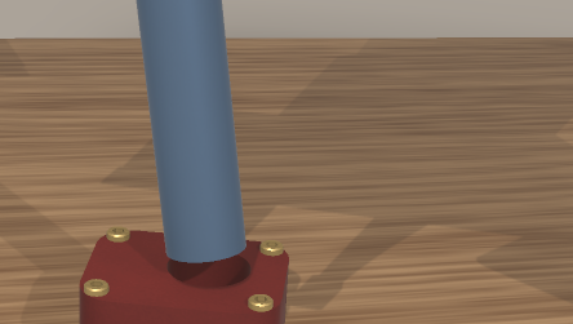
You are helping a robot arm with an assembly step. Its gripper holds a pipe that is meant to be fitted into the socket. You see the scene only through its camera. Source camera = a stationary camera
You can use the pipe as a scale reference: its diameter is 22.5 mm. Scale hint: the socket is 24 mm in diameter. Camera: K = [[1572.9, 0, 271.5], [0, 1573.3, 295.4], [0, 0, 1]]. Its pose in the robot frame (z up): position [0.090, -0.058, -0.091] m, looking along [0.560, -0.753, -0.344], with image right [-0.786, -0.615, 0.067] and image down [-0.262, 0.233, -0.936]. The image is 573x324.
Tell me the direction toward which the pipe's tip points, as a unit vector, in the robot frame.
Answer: [-0.12, -0.10, -0.99]
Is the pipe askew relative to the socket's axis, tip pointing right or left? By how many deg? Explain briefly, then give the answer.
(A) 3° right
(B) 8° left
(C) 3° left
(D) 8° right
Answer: Tip at [206, 248]
50 mm back along its center line: [187, 72]
If it were straight, that would be at [213, 79]
The difference has a component of 26.5 px left
At about 3.77 px/mm, that's 26.5 / 3.77 = 7.0 mm
Its back end leans asin(7.0 / 50) = 8° that way, so its tip points right
=> D
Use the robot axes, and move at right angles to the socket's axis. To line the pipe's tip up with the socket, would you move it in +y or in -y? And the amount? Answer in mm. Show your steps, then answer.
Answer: Move right ≈ 1.0 mm, along [-0.77, -0.64, 0.01]
Move away from the camera ≈ 5.2 mm, along [0.63, -0.76, 0.14]
y: 1.0 × -0.64 + 5.2 × -0.76 = -4.6 mm
=> 4.6 mm -y
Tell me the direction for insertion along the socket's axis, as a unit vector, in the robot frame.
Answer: [0.08, -0.11, -0.99]
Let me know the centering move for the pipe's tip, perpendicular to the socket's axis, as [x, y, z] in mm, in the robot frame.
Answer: [2.5, -4.6, 0.7]
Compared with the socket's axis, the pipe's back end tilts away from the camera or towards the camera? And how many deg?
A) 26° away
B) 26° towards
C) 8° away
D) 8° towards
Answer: C
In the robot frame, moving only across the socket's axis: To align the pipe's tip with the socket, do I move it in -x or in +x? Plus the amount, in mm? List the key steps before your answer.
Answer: Move right ≈ 1.0 mm, along [-0.77, -0.64, 0.01]
Move away from the camera ≈ 5.2 mm, along [0.63, -0.76, 0.14]
x: 1.0 × -0.77 + 5.2 × 0.63 = 2.5 mm
=> 2.5 mm +x
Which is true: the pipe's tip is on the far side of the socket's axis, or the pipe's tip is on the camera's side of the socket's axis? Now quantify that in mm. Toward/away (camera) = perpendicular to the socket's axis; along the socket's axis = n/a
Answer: 5.2 mm to the camera's side
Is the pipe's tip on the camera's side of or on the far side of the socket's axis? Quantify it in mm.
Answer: 5.2 mm to the camera's side
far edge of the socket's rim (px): [209, 248]
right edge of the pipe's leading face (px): [246, 245]
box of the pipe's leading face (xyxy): [166, 235, 246, 262]
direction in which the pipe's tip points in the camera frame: [0.09, 0.93, 0.35]
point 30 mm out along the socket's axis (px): [213, 170]
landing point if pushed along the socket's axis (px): [205, 275]
